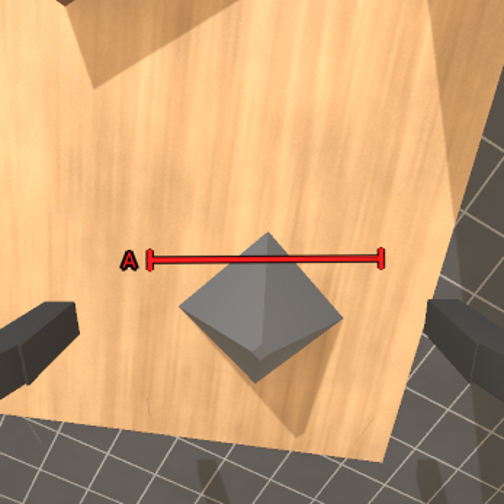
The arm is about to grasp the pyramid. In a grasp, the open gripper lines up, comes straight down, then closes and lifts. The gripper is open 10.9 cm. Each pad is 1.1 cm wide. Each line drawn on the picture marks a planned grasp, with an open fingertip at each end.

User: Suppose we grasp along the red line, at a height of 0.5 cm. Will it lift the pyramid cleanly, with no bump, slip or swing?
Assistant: No.
